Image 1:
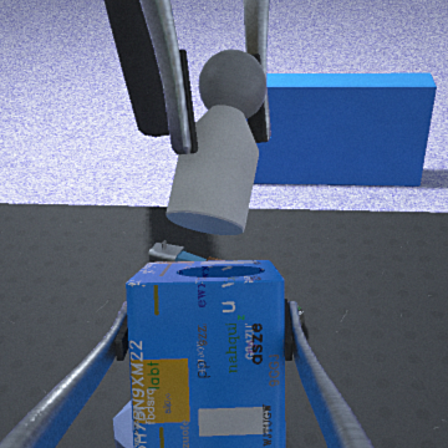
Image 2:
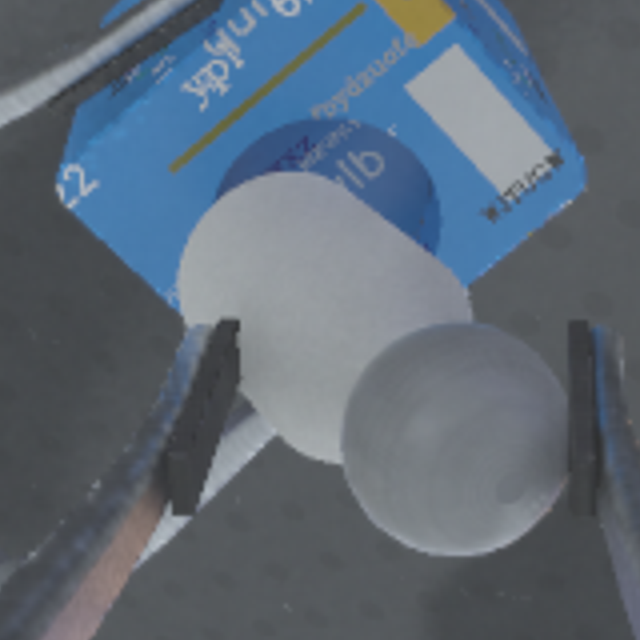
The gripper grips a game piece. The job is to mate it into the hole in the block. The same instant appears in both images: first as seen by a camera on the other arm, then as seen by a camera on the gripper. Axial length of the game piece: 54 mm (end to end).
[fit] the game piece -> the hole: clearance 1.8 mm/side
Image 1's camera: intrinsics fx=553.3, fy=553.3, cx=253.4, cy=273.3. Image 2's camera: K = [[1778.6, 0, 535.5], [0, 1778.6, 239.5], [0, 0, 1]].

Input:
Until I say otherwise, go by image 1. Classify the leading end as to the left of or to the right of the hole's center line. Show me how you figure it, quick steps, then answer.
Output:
Leading end at (205, 224), hole at (220, 271)
Gap along the axis ≈ 14.2 mm
Pushed straight in, it lands at (206, 273)
Its miss has a component of 14.5 px to the left
Scale that way ≈ 3.38 px/mm
Offset = 14.5 / 3.38 = 4.3 mm
Final answer: left
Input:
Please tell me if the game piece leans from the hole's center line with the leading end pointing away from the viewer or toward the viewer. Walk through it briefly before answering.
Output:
If it were straight, the game piece would be seen about 87° from end-on
It's seen about 103° from end-on
Its tail end leans 103 - 87 = 16° away from the viewer, so its leading end points toward the viewer
Final answer: toward
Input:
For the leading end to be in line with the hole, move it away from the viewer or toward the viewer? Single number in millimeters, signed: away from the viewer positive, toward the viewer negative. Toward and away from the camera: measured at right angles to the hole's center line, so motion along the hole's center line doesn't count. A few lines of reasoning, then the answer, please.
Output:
Image 1: leading end at (205, 224), hole at (220, 271)
Image 2: leading end at (279, 271), hole at (327, 225)
Let g be the gap along the axis, d the offset away from image 1's camera, and s the offset to the right in image 1
s ≈ -4.3 mm
In image 1 it looks 13.6 mm out along the axis: 0.99 g + 0.13 d = 13.6
In image 2 it looks -5.7 mm across the axis (right is positive): 0.79 d + 0.61 s = -5.7
Solving: g = 14.2 mm, d = -3.9 mm
Final answer: +3.9
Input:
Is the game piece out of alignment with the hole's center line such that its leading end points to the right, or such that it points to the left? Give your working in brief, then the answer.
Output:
Leading end at (205, 224)
50 mm back along its center line: (236, 66)
If it were straight, that would be at (200, 43)
The difference has a component of 36.7 px to the right
At about 3.46 px/mm, that's 36.7 / 3.46 = 10.6 mm
Its tail end leans asin(10.6 / 50) = 12° that way, so its leading end points to the left
Final answer: left
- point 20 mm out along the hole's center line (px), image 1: (219, 203)
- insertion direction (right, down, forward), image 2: [-0.15, -0.38, 0.91]
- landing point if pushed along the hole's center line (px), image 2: (277, 222)
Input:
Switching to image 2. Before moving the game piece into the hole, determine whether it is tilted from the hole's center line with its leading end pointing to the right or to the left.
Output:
left
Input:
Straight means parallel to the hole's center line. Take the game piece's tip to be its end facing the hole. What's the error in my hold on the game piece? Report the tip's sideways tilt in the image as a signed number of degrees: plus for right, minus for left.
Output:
-20°
